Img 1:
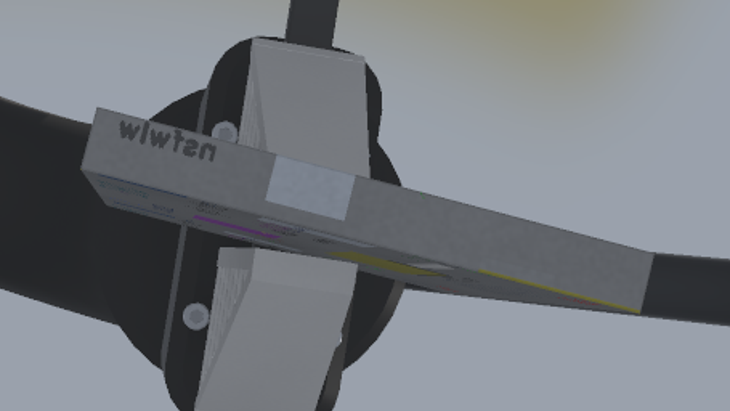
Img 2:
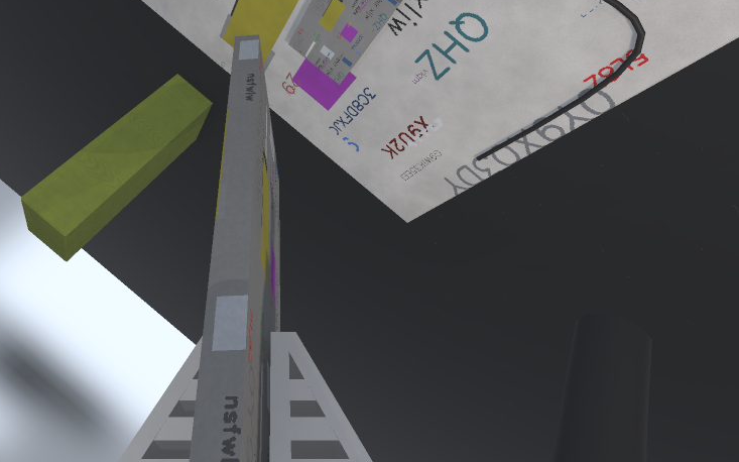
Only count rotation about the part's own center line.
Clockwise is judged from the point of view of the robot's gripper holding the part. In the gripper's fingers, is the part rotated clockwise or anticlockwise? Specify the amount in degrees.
anticlockwise, 5.5 deg
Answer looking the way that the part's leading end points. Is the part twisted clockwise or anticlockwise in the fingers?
anticlockwise
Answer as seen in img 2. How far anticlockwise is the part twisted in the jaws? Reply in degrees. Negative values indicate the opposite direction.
5.5
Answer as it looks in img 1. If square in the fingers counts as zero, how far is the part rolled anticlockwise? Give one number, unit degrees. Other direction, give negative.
-5.5
